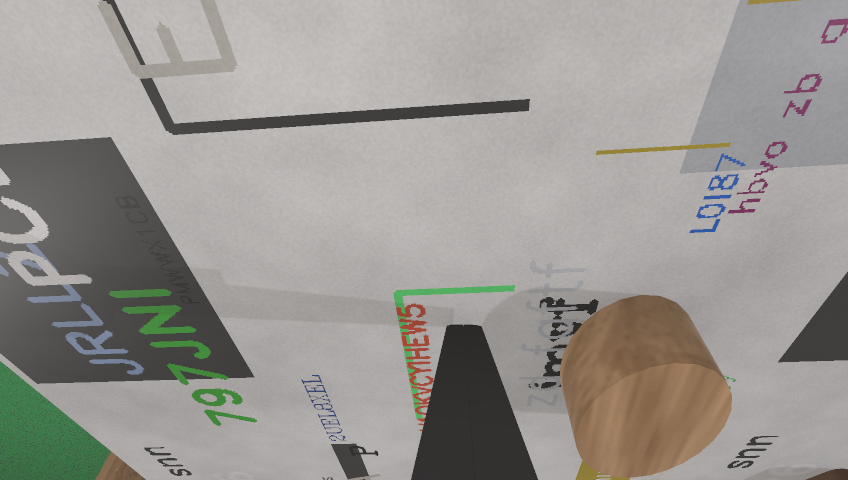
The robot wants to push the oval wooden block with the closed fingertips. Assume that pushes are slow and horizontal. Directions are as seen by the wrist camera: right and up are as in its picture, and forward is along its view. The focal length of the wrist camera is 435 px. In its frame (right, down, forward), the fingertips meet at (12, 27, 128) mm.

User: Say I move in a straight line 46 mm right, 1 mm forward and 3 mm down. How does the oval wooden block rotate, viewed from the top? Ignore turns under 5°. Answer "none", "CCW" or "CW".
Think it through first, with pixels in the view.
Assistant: The push goes from (463, 332) to (616, 340).
In the view, it goes mostly right.
The center of mass is at (635, 395). Projected to the push's height, it's at (628, 377).
The push's line passes above the center of mass.
Pushing right, above the center of mass, turns it clockwise.
Answer: CW
